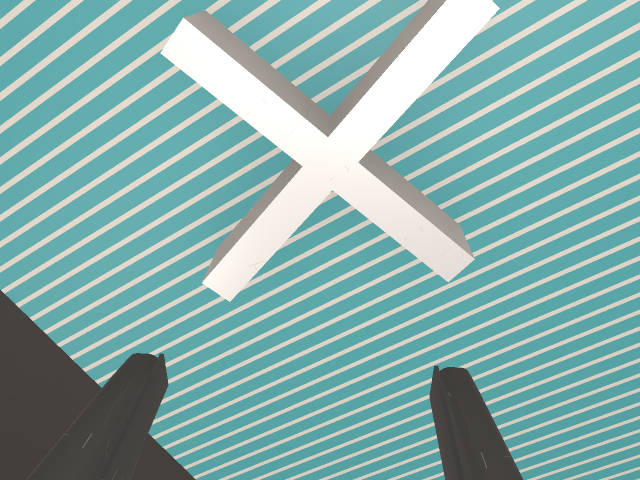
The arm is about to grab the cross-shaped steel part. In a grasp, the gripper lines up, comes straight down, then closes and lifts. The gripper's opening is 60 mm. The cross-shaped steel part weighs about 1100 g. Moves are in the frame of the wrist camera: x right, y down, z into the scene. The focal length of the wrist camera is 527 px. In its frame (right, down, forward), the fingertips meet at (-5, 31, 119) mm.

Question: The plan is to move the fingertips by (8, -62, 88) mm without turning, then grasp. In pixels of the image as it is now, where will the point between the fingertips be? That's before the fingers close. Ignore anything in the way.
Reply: (327, 159)

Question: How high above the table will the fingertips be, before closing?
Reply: 28 mm

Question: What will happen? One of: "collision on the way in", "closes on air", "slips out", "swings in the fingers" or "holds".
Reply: holds

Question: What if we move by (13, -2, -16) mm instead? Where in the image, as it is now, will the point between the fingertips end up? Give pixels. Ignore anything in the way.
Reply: (359, 383)

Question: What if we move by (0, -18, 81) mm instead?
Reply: (306, 272)

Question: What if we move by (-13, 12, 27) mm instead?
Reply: (255, 394)
